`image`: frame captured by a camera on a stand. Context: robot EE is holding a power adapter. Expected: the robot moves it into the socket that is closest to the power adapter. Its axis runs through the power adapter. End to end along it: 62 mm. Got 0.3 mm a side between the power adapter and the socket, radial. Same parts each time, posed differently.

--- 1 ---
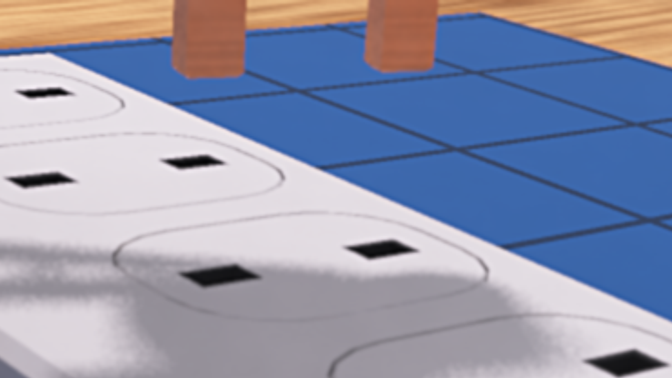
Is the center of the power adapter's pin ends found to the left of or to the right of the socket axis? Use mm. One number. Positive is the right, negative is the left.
-1.0
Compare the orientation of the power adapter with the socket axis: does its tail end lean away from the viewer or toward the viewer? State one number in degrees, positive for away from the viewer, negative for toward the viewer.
0
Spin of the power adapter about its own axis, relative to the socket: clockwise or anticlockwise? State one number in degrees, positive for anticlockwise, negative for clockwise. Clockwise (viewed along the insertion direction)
-11
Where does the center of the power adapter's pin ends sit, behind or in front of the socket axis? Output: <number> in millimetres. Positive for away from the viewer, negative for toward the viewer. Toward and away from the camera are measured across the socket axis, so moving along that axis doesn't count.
-1.8
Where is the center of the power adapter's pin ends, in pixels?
[305, 71]
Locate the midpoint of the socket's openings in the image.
[303, 262]
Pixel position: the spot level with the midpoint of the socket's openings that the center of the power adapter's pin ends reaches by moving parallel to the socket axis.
[293, 266]

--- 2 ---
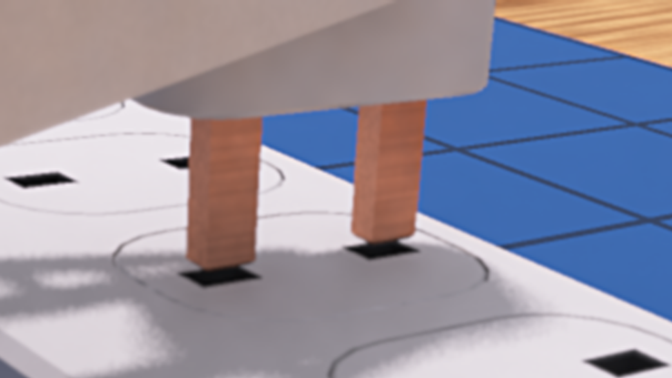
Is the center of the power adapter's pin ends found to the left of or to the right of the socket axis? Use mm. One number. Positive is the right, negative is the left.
0.0
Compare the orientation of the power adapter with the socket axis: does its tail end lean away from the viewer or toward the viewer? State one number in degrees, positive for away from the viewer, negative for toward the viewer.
0
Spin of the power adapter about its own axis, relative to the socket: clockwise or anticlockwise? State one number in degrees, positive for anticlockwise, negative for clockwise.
0
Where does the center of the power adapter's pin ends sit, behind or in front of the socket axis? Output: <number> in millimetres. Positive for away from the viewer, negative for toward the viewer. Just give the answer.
0.0
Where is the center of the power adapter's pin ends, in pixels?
[304, 250]
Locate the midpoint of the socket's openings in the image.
[303, 262]
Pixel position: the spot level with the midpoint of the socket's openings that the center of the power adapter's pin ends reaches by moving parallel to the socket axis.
[303, 262]

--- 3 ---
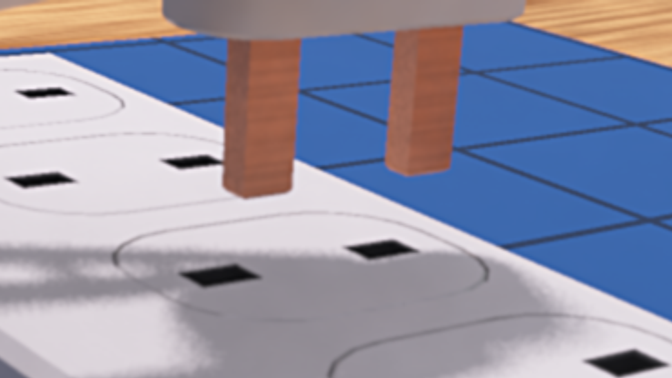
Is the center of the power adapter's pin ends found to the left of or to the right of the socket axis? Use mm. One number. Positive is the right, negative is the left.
+3.4
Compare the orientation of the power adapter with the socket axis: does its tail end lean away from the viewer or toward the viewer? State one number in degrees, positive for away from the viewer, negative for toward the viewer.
0
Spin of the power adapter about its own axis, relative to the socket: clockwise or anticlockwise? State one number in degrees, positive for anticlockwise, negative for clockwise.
+1
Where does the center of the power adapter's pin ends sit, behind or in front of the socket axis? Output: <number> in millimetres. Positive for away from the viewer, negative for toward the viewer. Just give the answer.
-0.3
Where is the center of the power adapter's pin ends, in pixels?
[339, 181]
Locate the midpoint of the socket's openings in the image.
[303, 262]
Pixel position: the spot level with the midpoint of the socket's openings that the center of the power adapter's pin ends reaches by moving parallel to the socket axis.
[334, 264]

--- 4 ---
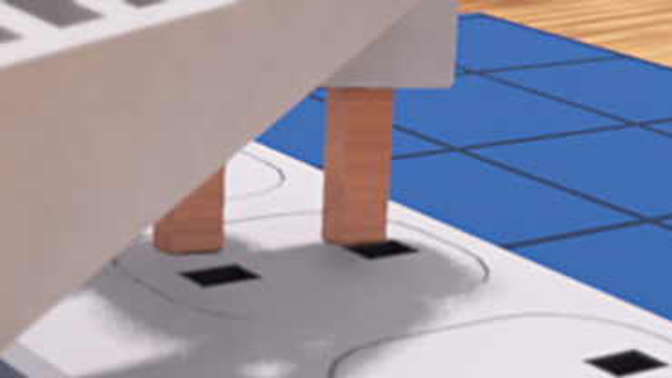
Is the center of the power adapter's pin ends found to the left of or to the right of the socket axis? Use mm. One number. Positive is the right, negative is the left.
-3.4
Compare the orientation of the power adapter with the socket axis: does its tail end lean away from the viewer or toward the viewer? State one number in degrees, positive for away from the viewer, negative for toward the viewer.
+10
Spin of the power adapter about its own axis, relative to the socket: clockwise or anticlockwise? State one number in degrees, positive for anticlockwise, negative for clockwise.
0
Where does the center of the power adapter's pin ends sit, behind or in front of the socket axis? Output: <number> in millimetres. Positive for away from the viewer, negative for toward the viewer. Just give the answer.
-2.1
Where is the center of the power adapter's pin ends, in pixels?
[273, 247]
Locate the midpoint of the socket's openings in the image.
[303, 262]
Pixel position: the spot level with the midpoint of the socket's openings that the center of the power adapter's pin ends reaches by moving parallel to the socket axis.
[272, 265]

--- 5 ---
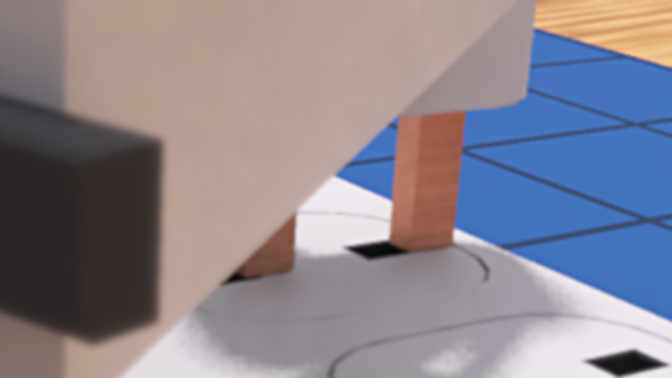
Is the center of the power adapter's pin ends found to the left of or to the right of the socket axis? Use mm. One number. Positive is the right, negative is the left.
+4.3
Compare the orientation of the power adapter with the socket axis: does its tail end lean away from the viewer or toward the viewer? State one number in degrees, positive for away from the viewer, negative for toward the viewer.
0
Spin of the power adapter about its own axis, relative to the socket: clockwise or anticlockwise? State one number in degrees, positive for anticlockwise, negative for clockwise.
-2
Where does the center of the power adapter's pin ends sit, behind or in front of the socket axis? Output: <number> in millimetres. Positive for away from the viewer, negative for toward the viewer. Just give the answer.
+1.5
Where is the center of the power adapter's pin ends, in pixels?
[342, 259]
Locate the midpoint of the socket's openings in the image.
[303, 262]
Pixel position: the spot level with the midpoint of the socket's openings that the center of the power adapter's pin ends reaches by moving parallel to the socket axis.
[342, 260]

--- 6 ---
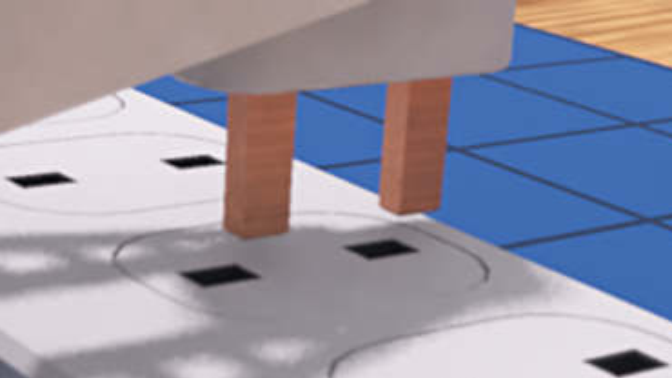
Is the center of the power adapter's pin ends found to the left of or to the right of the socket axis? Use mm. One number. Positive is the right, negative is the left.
+3.2
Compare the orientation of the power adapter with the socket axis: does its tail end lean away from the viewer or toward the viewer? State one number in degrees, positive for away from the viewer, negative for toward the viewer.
0
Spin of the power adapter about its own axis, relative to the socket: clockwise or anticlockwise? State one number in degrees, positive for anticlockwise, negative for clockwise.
0
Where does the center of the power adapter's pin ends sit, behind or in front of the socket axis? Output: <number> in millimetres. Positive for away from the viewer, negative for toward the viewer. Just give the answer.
+9.7
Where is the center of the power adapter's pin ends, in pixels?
[334, 222]
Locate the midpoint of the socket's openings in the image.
[303, 262]
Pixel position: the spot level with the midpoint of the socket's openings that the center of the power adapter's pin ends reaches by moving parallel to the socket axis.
[333, 237]

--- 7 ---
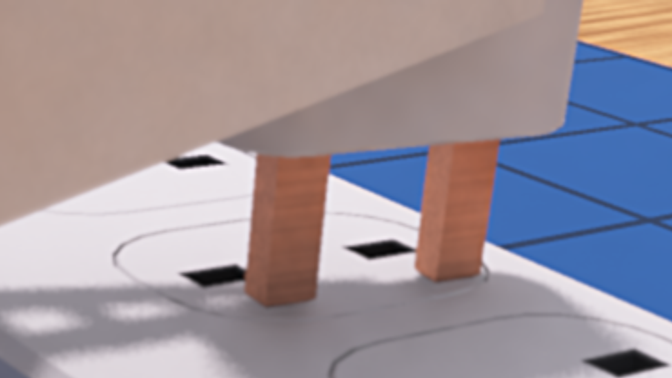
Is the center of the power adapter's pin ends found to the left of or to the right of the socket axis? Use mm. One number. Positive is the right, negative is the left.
+7.0
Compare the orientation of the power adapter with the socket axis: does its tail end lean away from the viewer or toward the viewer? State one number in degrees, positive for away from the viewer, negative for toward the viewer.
-1
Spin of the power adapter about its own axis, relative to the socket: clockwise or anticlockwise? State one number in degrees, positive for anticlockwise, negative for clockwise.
-2
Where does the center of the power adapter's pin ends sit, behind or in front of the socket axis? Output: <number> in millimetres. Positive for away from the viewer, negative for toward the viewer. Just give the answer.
-8.4
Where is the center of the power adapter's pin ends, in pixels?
[365, 287]
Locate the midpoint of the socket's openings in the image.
[303, 262]
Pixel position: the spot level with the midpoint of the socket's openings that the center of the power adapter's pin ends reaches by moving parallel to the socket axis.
[365, 291]
